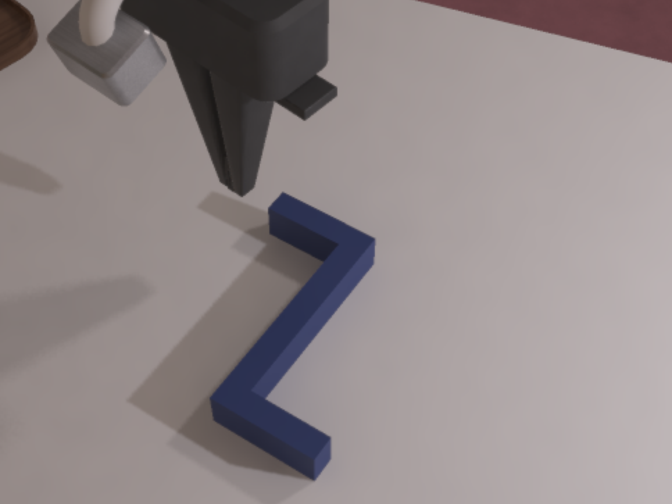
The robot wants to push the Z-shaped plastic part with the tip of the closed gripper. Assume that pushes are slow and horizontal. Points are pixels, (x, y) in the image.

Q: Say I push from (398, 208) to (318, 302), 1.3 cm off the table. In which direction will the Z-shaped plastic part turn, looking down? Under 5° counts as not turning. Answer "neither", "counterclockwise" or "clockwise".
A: neither
